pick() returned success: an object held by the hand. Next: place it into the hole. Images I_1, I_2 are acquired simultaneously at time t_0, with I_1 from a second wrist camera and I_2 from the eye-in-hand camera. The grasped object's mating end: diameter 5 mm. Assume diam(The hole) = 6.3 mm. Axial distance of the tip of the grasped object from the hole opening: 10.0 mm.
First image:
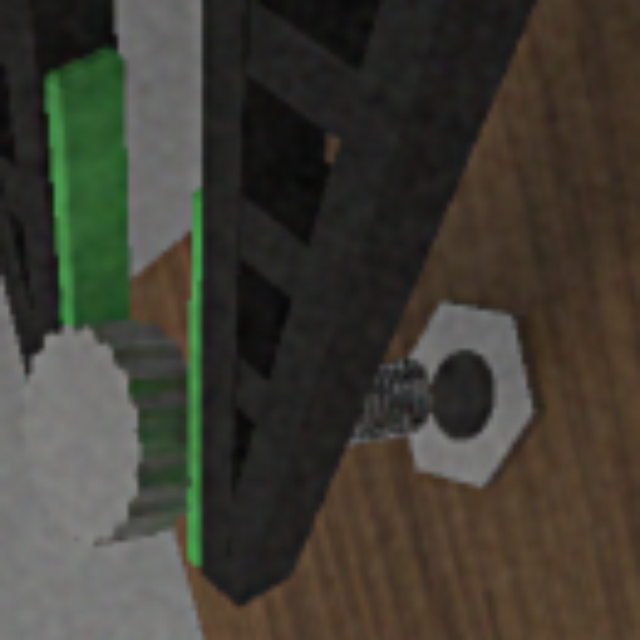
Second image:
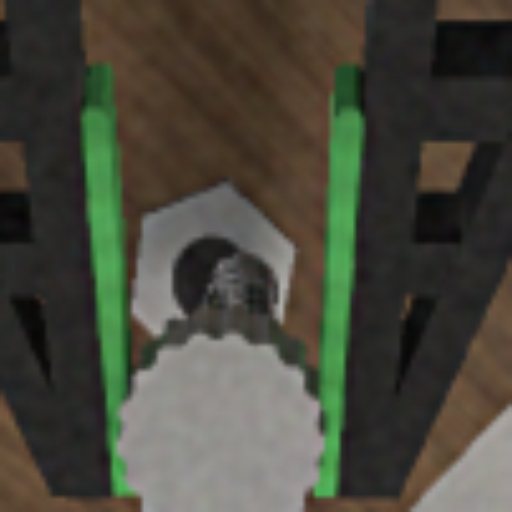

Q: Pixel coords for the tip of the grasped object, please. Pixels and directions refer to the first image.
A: (408, 397)
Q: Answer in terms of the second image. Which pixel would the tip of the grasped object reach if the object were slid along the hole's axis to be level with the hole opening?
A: (247, 250)
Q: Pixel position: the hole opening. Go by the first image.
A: (462, 396)
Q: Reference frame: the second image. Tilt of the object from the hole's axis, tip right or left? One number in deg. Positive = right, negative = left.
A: 1
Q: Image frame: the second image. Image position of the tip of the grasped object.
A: (243, 289)
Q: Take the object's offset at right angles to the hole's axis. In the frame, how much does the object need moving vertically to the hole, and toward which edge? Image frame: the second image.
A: 2.2 mm, toward the bottom edge
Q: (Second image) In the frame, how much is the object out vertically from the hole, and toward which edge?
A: 2.2 mm, toward the top edge
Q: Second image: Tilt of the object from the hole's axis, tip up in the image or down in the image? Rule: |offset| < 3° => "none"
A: none
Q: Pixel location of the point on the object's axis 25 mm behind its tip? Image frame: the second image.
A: (224, 421)
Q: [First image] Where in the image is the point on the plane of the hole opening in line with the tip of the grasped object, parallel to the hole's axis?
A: (499, 386)
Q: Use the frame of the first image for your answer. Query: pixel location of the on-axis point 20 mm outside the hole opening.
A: (271, 420)
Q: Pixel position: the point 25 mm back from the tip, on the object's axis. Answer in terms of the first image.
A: (127, 432)
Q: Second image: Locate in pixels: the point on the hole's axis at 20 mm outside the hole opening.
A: (199, 369)
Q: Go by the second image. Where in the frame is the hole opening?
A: (212, 281)
